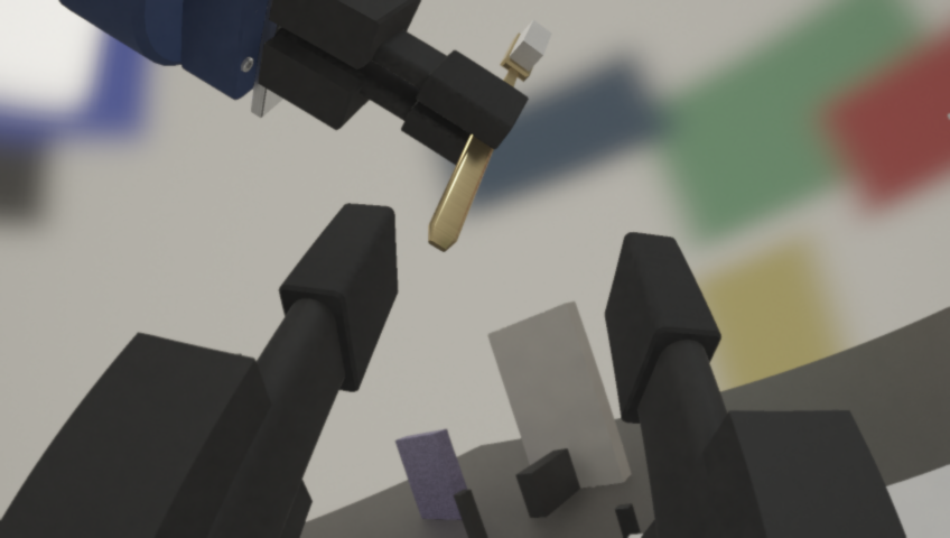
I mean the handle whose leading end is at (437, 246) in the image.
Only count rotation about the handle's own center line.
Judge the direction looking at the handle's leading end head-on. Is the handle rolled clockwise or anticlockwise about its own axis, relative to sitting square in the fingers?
Clockwise
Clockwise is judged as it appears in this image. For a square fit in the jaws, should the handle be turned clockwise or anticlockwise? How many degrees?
Anticlockwise, 5°
